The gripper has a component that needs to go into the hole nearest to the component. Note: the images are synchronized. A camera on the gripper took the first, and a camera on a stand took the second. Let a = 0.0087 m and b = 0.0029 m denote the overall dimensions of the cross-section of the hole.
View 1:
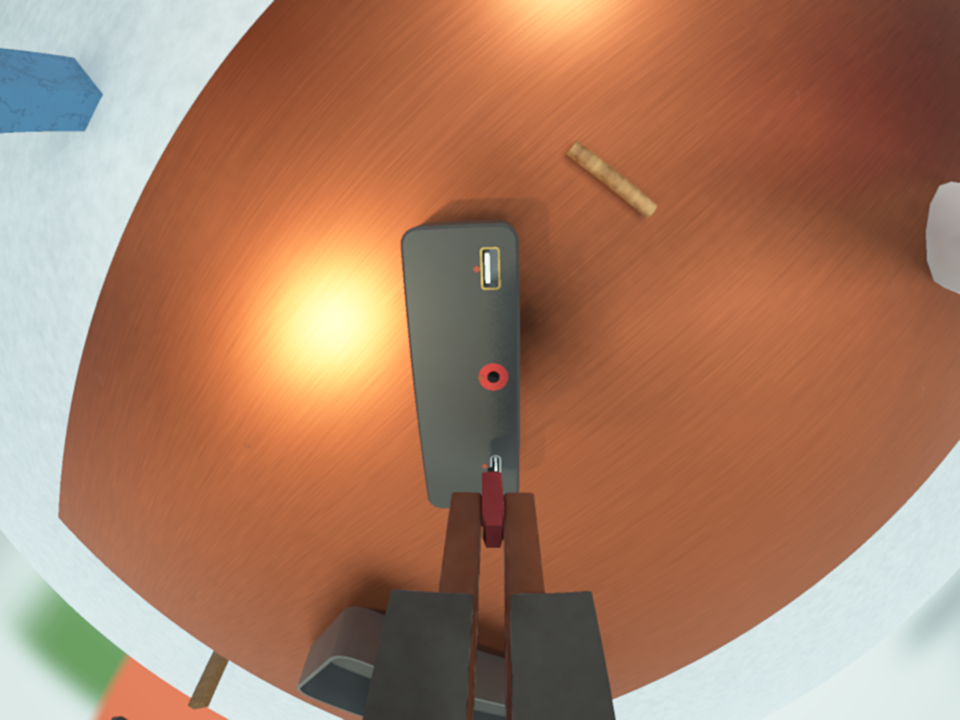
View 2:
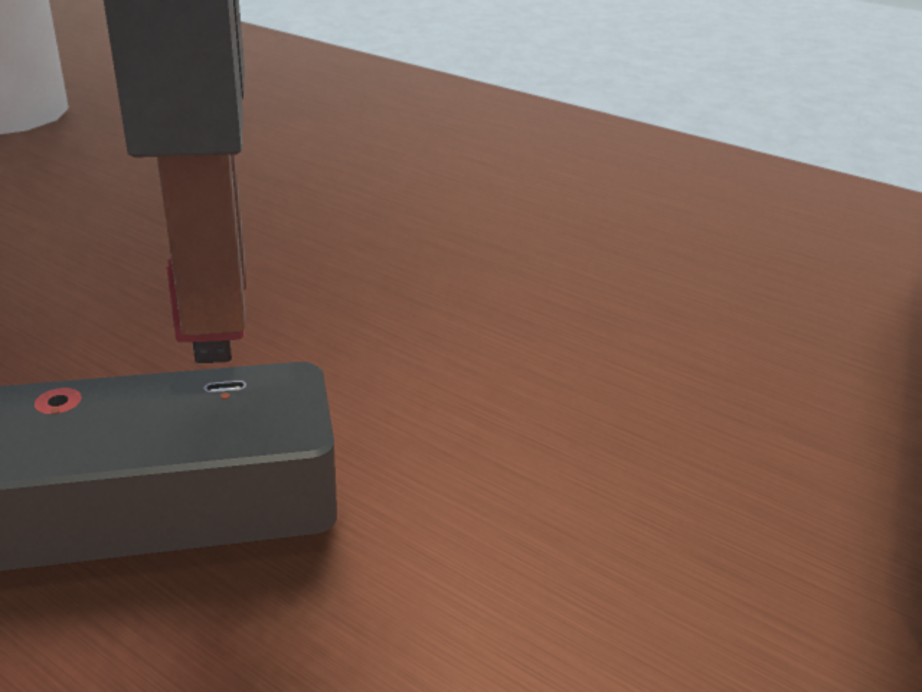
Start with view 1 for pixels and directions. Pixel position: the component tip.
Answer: [491, 475]
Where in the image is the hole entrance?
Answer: [495, 465]
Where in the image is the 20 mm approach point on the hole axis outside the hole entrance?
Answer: [495, 499]
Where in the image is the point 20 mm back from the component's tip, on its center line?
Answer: [492, 512]
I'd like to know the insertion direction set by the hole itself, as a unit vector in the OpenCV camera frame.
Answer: [0.02, -0.37, 0.93]
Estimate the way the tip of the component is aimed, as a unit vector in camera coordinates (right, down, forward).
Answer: [-0.01, -0.38, 0.93]
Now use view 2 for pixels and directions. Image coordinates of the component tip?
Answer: [213, 360]
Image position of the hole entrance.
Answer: [225, 386]
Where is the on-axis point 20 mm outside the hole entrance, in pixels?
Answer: [216, 313]
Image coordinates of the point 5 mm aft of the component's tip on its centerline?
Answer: [211, 341]
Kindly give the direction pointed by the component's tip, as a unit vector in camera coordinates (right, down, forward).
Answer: [-0.04, 0.86, 0.51]
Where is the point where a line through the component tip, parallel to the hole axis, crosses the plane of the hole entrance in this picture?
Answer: [217, 391]
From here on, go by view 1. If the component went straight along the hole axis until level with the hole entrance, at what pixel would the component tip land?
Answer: [491, 461]
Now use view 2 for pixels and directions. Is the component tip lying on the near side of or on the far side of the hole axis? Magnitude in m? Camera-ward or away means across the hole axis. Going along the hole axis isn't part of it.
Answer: Near side, 0.0016 m
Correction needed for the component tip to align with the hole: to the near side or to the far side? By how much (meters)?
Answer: Far side, 0.0016 m
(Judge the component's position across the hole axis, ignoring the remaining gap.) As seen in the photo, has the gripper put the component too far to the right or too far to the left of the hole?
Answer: It has put it too far to the left.
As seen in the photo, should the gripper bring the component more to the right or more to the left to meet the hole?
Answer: It should bring it more to the right.
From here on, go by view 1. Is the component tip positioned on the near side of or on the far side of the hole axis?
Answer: Near side
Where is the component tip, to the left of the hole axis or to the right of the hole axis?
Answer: Left
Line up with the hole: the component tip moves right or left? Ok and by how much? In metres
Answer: Right, 0.0018 m
